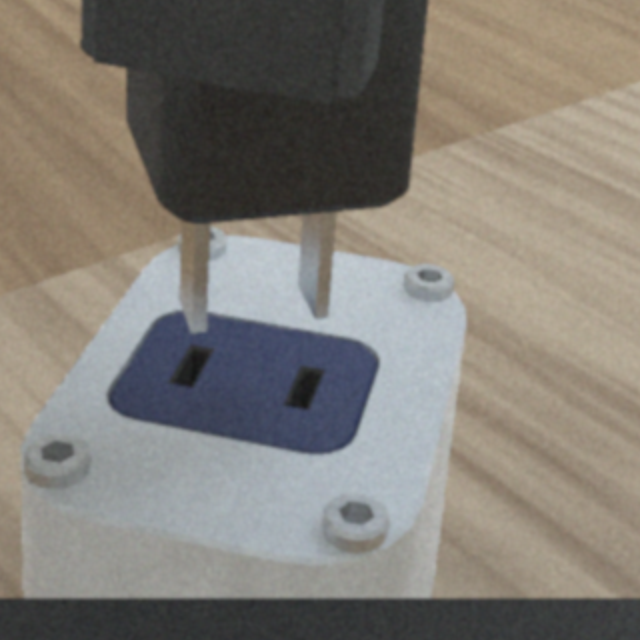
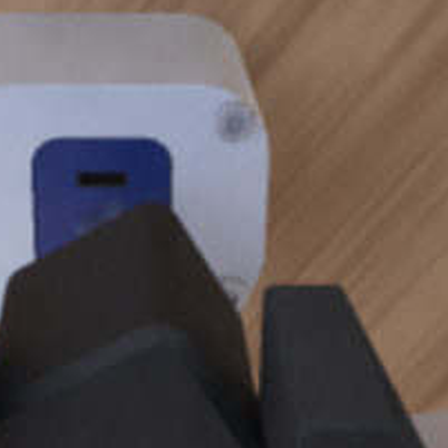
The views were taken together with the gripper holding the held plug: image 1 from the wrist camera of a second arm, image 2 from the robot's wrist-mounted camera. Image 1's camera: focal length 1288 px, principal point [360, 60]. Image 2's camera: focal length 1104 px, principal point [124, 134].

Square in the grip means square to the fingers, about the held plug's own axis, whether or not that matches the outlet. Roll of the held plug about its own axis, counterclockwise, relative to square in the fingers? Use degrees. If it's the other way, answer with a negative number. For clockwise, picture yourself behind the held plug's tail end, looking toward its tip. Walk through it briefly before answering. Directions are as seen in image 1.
Across its tip, its midline runs from [185, 319] to [319, 303]
Square in the fingers, that would run from [187, 299] to [320, 323]
So it's rolled about 30° counterclockwise
Answer: +30
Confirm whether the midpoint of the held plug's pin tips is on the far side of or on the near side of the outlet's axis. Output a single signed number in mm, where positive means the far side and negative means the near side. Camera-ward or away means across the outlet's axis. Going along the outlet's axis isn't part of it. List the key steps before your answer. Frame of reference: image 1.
Image 1: tip at [253, 311], outlet at [247, 376]
Image 2: tip at [124, 242], outlet at [102, 217]
Let g be the gap along the axis, d the offset away from image 1's camera, and s the offset to the right in image 1
s ≈ 0.2 mm
In image 1 it looks 6.5 mm out along the axis: 0.82 g + 0.58 d = 6.5
In image 2 it looks 3.3 mm across the axis (right is positive): -0.96 d - 0.29 s = 3.3
Solving: g = 10.4 mm, d = -3.5 mm
Answer: -3.5
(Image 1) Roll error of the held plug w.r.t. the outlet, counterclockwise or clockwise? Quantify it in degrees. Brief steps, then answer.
Across its tip, its midline runs from [185, 319] to [319, 303]
Matched to the outlet, that would run from [187, 299] to [320, 323]
So it's rolled about 30° counterclockwise
Answer: Counterclockwise, 30°
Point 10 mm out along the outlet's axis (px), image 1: [252, 296]
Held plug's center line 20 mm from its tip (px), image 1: [263, 134]
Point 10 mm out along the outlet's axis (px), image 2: [101, 248]
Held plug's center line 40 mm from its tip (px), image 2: [124, 408]
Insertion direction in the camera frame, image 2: [0.00, -0.37, 0.93]
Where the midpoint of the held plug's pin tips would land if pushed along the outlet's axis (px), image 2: [124, 211]
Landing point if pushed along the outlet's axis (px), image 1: [248, 396]
